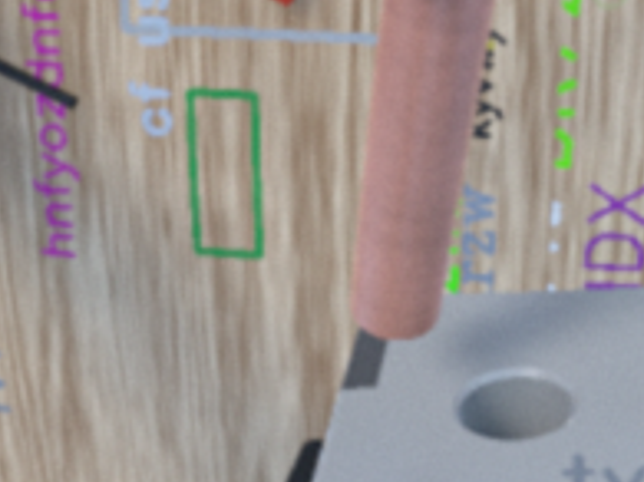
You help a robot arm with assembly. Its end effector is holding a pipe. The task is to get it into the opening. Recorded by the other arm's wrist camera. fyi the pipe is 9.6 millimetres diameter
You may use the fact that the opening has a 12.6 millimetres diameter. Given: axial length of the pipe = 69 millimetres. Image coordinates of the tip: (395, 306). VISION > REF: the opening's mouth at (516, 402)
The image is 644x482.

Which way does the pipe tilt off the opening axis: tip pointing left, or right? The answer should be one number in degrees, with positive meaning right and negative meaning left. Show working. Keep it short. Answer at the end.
Tip at (395, 306)
30 mm back along its center line: (427, 74)
If it were straight, that would be at (364, 31)
The difference has a component of 61.5 px right
At about 10.81 px/mm, that's 61.5 / 10.81 = 5.7 mm
Its rear end leans asin(5.7 / 30) = 11° that way, so its tip points left
Answer: -11
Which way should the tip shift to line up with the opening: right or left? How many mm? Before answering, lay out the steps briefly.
Tip at (395, 306), opening at (516, 402)
Gap along the axis ≈ 12.3 mm
Pushed straight in, it lands at (408, 402)
Its miss has a component of 107.1 px left
Scale that way ≈ 9.11 px/mm
Offset = 107.1 / 9.11 = 11.8 mm
Answer: right, 11.8 mm
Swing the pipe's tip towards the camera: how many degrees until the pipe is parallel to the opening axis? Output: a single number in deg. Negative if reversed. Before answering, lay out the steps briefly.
If it were straight, the pipe would be seen about 61° from end-on
It's seen about 43° from end-on
Its rear end leans 61 - 43 = 18° towards the camera, so its tip points away from the camera
Answer: 18
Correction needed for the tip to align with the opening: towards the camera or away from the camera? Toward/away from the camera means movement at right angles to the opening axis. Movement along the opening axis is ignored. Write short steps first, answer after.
Tip at (395, 306), opening at (516, 402)
Gap along the axis ≈ 12.3 mm
Pushed straight in, it lands at (408, 402)
Its miss has a component of 10.8 px away from the camera
Scale that way ≈ 5.11 px/mm
Offset = 10.8 / 5.11 = 2.1 mm
Answer: towards
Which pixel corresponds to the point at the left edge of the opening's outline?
(458, 408)
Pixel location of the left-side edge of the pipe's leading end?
(350, 304)
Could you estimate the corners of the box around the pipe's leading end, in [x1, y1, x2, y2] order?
[350, 274, 440, 340]
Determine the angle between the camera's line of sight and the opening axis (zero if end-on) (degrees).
55°
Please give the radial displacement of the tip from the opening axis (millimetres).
11.9 mm
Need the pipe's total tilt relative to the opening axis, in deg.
21°
